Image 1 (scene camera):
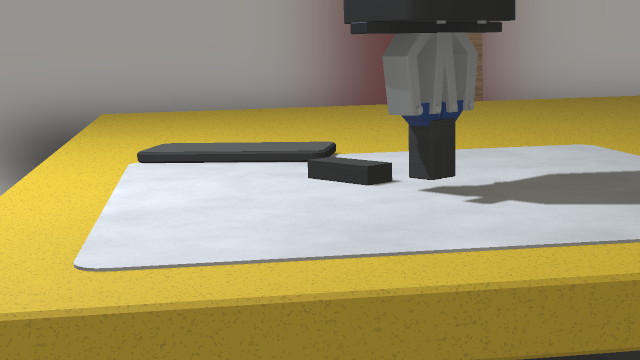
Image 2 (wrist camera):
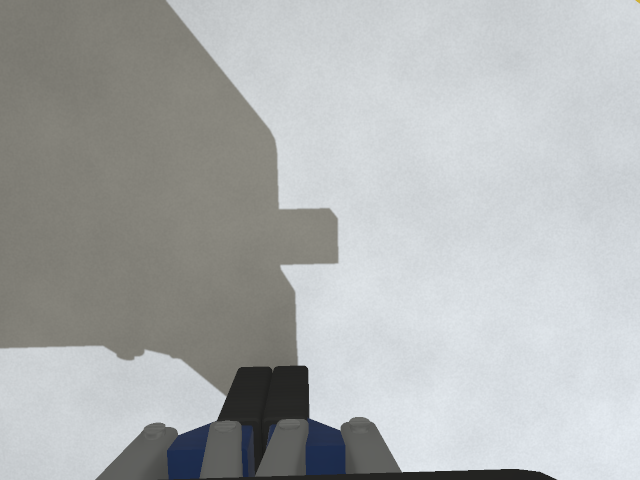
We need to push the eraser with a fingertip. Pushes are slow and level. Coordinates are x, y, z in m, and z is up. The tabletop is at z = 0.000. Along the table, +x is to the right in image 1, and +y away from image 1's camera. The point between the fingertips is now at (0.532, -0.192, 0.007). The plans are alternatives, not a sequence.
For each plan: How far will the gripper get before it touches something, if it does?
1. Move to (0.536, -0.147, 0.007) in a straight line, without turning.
All the way
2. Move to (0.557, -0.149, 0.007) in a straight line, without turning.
All the way
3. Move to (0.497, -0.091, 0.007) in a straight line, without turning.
About 0.036 m
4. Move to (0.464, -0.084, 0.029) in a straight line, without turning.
All the way
